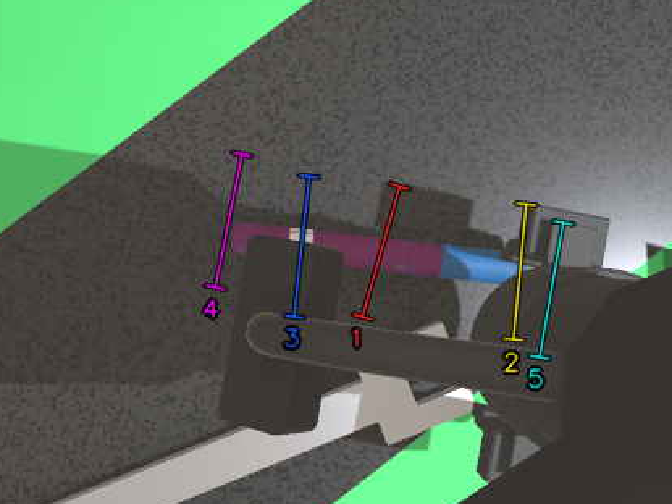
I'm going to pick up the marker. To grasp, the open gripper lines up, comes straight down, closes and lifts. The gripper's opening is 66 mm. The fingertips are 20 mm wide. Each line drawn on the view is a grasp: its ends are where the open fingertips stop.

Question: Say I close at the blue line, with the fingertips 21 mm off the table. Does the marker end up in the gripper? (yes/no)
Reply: no
